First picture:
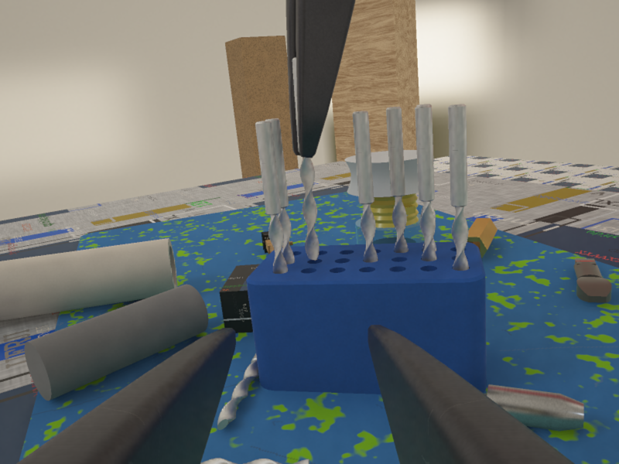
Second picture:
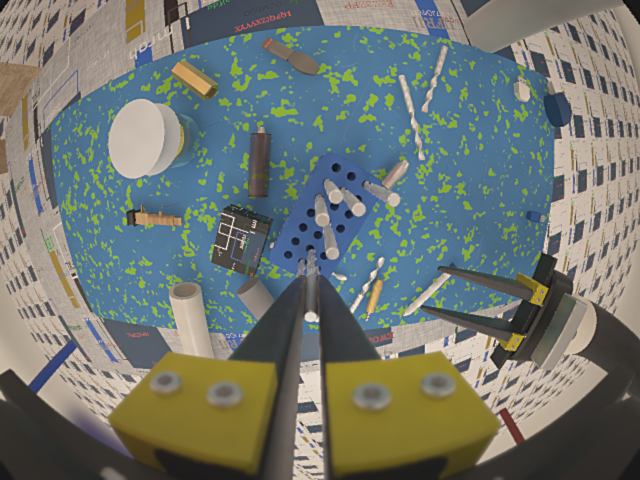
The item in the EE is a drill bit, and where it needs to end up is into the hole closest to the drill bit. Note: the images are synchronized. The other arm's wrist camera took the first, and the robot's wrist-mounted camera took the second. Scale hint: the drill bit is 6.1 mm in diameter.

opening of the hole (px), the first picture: (314, 261)
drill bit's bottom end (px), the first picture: (312, 258)
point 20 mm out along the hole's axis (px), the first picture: (310, 215)
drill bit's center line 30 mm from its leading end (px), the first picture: (308, 187)
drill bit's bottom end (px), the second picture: (312, 251)
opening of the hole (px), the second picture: (310, 248)
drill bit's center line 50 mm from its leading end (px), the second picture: (311, 283)
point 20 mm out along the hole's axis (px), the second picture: (309, 260)
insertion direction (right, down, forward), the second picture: [-0.01, -0.32, 0.95]
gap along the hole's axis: 2 mm
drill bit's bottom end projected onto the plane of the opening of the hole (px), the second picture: (312, 250)
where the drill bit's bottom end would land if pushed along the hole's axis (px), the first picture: (313, 262)
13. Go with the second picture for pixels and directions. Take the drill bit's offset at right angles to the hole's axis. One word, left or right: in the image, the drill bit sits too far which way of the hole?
right
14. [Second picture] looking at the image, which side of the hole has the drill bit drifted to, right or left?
right
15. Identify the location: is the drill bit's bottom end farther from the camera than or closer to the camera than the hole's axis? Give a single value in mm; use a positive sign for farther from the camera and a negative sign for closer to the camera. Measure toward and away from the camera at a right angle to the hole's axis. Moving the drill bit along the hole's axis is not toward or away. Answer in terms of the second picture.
1
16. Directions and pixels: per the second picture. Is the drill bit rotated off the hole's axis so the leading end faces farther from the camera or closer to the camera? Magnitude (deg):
farther, 2 degrees
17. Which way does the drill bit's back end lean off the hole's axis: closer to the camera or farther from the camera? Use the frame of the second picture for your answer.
closer
